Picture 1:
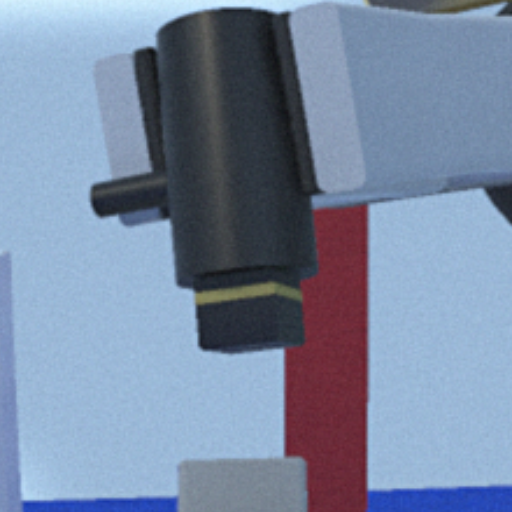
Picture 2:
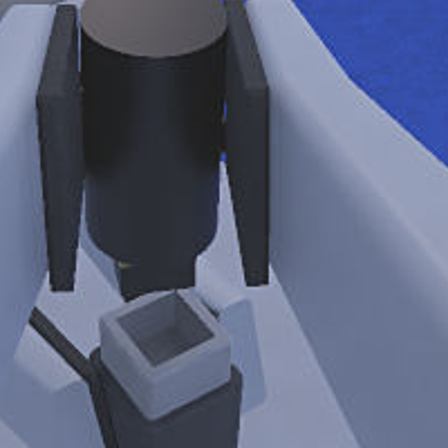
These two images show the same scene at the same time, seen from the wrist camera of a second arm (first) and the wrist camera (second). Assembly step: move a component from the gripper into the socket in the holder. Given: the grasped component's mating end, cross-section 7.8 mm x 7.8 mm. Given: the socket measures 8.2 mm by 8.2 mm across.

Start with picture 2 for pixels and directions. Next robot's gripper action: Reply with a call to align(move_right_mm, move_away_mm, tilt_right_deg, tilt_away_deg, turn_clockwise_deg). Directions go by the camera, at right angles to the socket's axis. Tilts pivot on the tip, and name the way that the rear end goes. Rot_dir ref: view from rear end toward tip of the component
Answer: align(1.4, 0.3, -1, -5, -21)
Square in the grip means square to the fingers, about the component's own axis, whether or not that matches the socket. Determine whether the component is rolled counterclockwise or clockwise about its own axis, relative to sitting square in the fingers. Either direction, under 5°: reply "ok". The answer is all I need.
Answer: Counterclockwise
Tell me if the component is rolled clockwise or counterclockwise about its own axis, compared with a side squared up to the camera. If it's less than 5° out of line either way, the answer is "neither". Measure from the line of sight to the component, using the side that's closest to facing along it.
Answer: Counterclockwise
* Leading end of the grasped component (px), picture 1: (253, 348)
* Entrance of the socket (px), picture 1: (241, 462)
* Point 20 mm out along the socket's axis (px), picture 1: (236, 252)
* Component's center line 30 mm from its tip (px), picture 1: (225, 44)
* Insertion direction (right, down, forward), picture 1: [0.02, 1.00, -0.08]
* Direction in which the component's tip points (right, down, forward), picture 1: [0.09, 1.00, -0.01]
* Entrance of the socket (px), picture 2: (165, 327)
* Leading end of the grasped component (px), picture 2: (151, 268)
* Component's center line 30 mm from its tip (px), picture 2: (153, 26)
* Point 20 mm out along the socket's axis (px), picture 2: (164, 204)
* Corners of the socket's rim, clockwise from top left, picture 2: (114, 319), (175, 289), (216, 336), (153, 367)
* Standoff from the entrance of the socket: 11 mm
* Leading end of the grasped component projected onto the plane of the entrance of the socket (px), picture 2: (152, 330)
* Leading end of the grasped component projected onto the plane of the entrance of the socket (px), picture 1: (256, 461)
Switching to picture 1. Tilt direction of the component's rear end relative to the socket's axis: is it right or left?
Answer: Left
